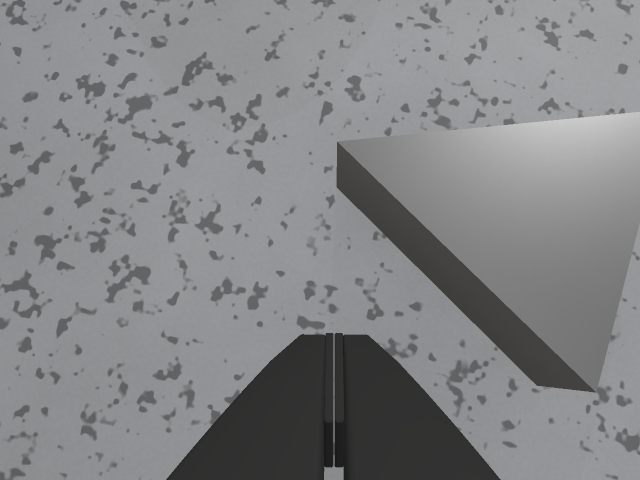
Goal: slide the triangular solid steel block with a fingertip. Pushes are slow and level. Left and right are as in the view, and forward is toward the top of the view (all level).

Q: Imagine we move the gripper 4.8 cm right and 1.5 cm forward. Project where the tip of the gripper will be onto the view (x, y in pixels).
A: (557, 285)

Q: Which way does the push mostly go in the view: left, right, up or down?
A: right

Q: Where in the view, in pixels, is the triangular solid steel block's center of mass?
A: (507, 226)

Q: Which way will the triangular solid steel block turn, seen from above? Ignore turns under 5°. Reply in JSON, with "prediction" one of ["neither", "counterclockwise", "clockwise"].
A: {"prediction": "counterclockwise"}

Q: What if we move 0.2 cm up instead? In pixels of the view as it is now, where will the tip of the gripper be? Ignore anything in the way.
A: (334, 355)

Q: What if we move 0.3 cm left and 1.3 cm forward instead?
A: (317, 296)
